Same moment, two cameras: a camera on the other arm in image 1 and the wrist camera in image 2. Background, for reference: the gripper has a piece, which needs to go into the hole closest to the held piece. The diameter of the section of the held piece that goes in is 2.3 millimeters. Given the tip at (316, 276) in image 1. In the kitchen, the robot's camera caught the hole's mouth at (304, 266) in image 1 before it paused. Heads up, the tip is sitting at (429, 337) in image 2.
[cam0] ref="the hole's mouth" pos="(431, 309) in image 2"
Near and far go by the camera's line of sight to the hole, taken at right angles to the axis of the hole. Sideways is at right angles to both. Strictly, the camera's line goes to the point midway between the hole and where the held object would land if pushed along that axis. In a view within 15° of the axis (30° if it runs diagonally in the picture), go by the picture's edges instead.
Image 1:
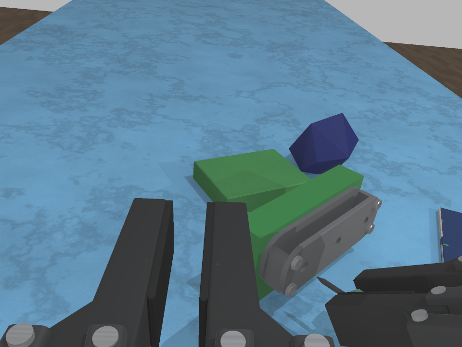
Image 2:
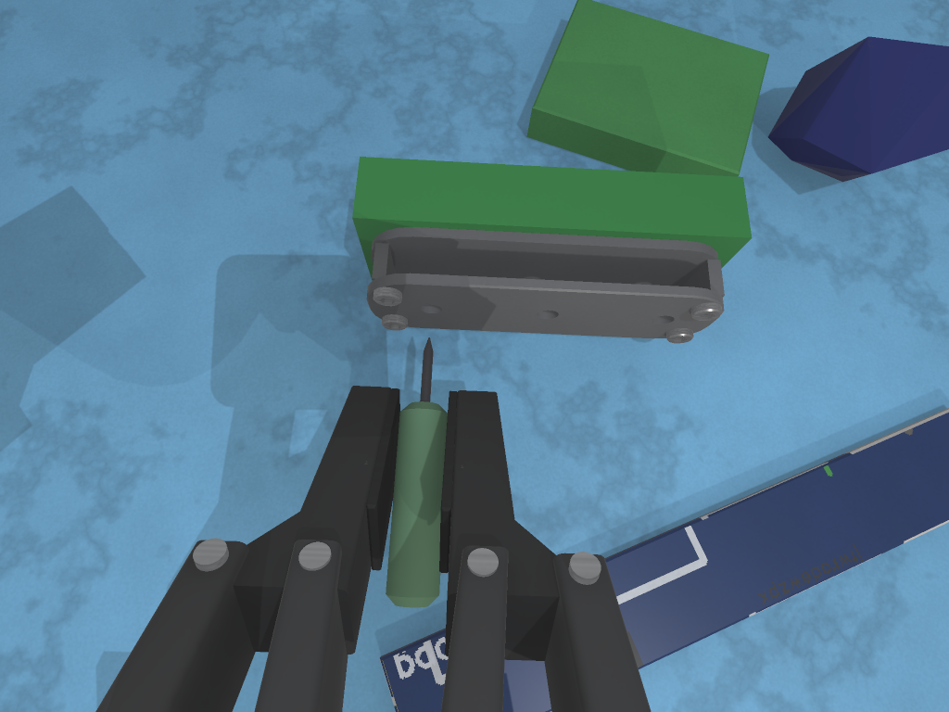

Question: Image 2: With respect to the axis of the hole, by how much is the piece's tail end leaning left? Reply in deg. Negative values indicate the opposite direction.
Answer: 0.0
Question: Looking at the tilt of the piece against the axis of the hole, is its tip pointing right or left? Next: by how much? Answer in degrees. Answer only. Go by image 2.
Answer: 0.0°
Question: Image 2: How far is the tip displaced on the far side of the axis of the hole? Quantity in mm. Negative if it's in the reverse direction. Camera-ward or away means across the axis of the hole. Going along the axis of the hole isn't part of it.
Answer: 1
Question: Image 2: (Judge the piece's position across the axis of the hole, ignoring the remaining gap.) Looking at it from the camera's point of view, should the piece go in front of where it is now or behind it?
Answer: front
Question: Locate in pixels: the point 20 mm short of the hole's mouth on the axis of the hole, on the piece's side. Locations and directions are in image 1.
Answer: (343, 291)
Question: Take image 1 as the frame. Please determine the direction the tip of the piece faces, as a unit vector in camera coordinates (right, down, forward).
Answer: [-0.72, -0.41, 0.57]
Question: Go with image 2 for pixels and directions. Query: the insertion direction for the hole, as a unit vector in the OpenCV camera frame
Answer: [0.04, -0.95, 0.32]
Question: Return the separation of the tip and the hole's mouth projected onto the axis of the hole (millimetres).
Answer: 7 mm
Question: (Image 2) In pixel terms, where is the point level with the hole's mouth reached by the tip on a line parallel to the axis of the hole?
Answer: (431, 311)
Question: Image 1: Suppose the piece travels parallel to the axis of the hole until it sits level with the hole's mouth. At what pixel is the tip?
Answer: (304, 268)
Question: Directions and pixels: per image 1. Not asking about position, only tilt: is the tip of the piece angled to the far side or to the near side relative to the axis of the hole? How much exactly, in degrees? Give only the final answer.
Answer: Near side, 0.3°
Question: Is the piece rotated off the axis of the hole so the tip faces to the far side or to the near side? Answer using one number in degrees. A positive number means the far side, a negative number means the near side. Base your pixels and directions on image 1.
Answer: -0.3
